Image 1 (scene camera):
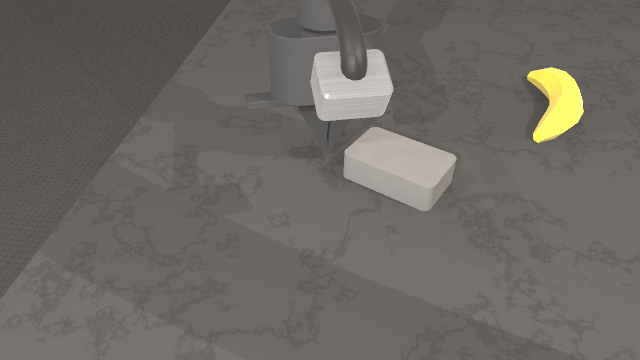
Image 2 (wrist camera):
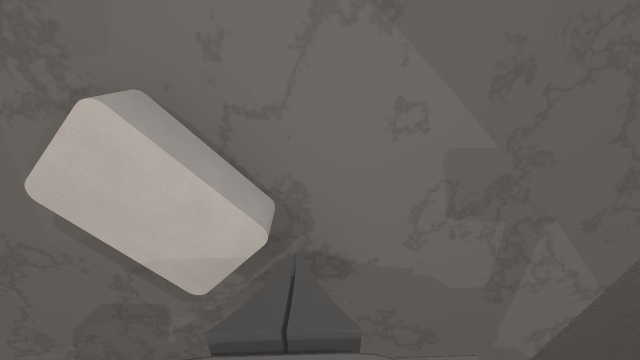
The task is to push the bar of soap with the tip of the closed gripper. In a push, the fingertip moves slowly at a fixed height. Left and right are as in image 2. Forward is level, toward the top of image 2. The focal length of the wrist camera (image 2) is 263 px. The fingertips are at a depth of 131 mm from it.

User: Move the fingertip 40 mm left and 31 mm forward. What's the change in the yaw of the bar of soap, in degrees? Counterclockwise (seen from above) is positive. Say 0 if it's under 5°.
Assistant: 0
